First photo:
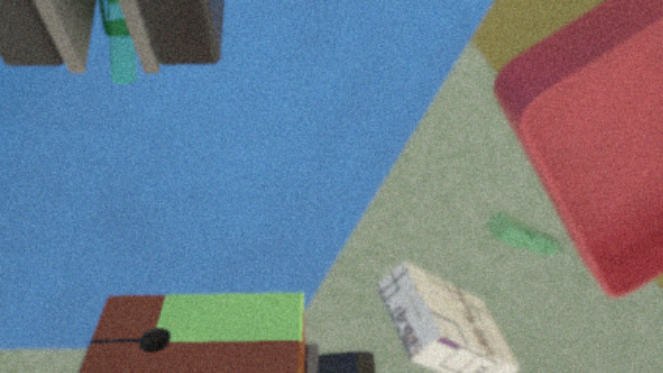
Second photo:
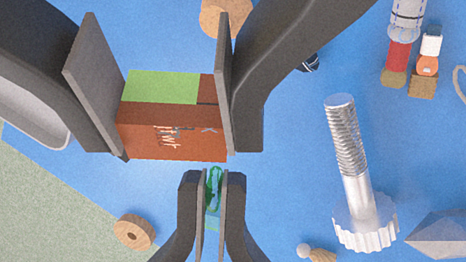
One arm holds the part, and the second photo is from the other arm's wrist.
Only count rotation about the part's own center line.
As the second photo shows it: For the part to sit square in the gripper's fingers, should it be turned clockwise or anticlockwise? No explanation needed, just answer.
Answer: Anticlockwise

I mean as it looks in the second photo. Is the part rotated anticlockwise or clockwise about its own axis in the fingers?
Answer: Clockwise

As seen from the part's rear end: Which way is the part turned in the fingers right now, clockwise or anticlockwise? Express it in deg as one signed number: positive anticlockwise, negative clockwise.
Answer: 12.0
